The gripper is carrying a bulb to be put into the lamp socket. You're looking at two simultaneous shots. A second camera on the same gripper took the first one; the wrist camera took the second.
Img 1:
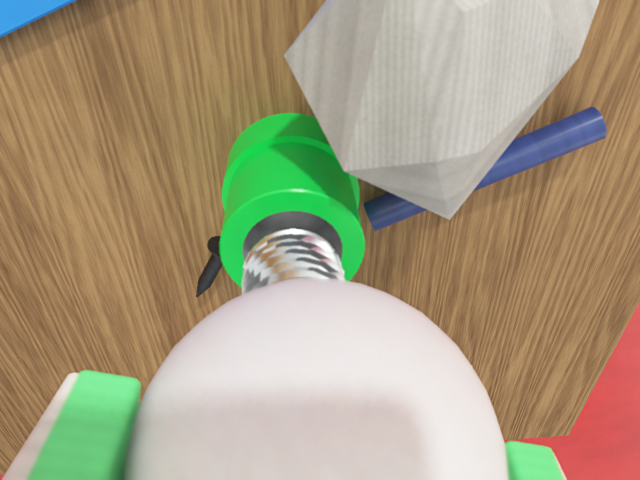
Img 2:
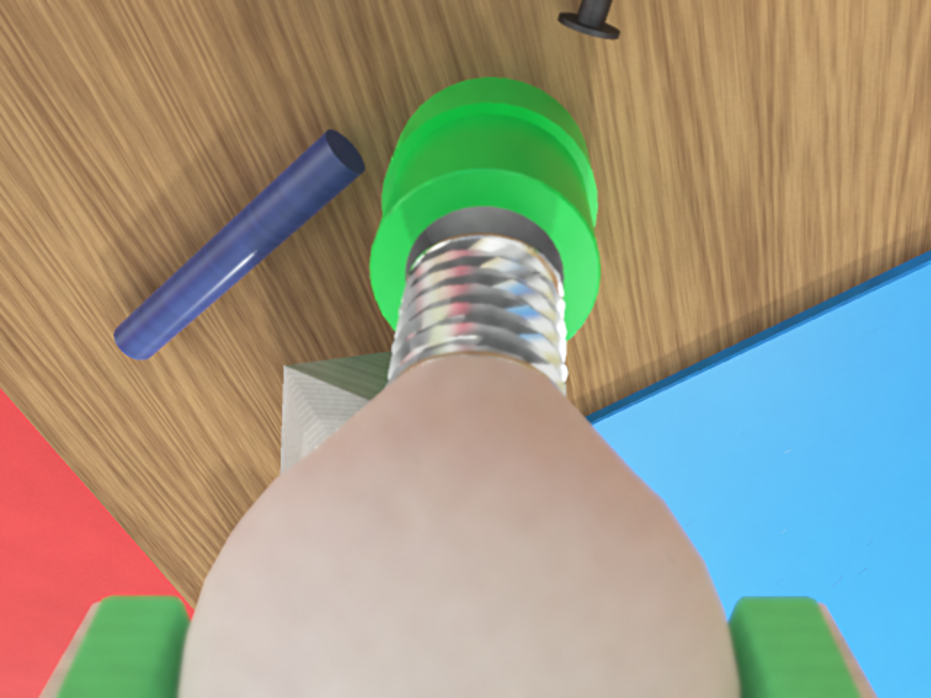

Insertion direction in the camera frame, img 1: [-0.06, -0.60, 0.80]
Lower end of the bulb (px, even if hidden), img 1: (292, 270)
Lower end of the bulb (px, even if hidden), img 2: (483, 291)
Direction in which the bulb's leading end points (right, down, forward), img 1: [-0.12, -0.44, 0.89]
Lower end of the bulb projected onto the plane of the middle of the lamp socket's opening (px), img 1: (291, 256)
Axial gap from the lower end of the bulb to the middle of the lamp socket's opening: 6 mm
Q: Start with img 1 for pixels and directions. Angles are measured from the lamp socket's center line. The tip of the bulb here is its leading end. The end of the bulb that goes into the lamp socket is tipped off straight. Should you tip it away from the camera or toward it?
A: toward
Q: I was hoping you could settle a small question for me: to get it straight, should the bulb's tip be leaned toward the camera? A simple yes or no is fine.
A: Yes
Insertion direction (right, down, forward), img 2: [0.06, -0.59, 0.80]
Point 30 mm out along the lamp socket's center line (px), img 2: (476, 392)
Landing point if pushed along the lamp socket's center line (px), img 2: (484, 273)
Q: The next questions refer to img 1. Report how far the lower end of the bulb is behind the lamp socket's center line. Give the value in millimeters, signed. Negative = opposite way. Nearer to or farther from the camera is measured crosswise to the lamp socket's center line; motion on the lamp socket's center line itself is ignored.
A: 1
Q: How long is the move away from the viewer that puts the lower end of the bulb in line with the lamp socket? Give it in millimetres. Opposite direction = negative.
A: -1
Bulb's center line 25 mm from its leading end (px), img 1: (299, 327)
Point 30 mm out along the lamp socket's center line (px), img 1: (295, 336)
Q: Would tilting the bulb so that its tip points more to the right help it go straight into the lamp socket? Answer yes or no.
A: yes
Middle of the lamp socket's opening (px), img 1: (292, 252)
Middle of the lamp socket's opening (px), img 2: (484, 279)
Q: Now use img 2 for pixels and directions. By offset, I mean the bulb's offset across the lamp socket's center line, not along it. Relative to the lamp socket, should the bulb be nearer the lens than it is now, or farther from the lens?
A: Farther
